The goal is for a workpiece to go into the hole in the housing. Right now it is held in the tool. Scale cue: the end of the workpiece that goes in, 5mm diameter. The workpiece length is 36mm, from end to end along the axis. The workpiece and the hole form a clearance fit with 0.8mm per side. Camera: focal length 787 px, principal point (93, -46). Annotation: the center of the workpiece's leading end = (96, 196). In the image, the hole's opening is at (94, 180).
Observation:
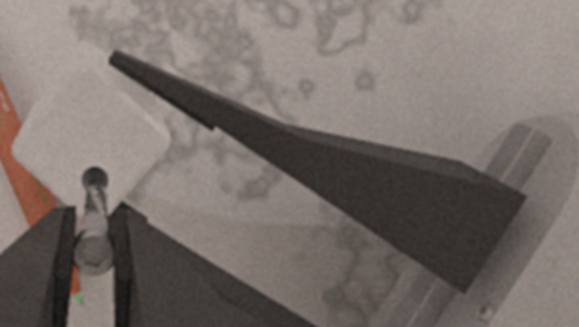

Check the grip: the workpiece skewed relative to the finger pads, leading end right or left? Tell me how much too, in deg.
0°

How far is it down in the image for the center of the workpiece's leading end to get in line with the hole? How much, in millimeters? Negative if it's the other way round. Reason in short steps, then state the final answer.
Leading end at (96, 196), hole at (94, 180)
Gap along the axis ≈ 11.2 mm
Pushed straight in, it lands at (96, 182)
Its miss has a component of 2.4 px down in the image
Scale that way ≈ 4.3 px/mm
Offset = 2.4 / 4.3 = 0.6 mm
=> -0.6

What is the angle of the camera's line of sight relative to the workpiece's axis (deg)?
16

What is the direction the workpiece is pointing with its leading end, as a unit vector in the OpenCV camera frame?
[0.02, 0.02, 1.00]
